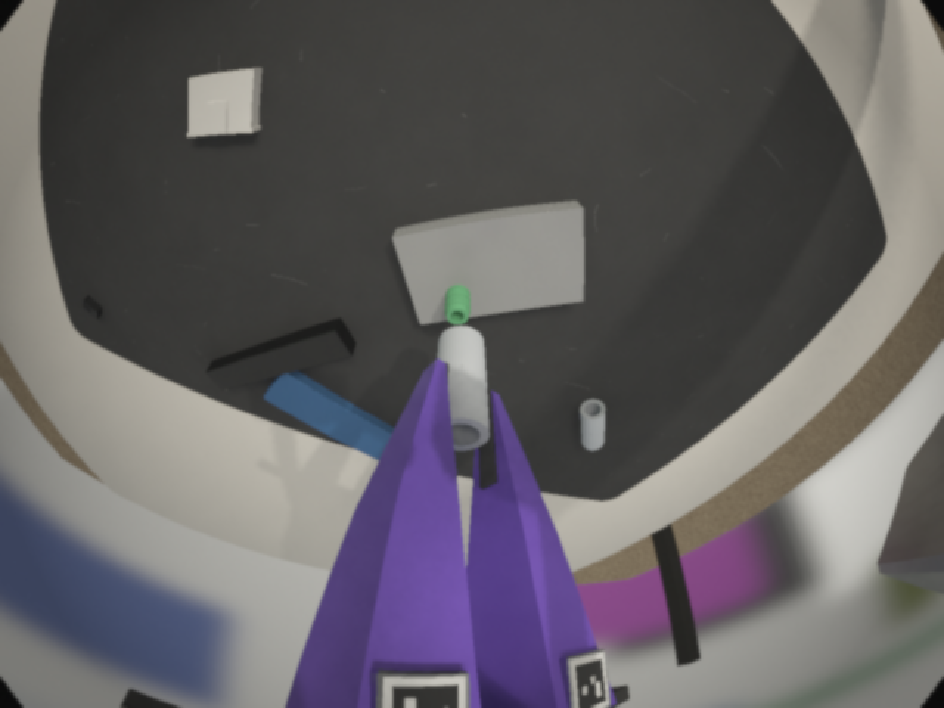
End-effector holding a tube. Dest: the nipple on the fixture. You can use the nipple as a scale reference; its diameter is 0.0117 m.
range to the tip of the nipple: 15.6 cm
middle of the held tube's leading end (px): (461, 343)
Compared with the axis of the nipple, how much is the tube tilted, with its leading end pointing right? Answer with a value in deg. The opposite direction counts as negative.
0
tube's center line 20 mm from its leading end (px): (460, 381)
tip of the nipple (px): (457, 316)
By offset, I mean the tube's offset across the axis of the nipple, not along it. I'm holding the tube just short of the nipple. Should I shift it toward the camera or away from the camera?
I should shift it away from the camera.
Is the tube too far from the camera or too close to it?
Too close to the camera, by 3.2 mm.
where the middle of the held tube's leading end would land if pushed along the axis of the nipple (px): (461, 310)
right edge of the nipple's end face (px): (467, 316)
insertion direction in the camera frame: [-0.02, -0.68, 0.73]
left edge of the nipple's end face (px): (447, 316)
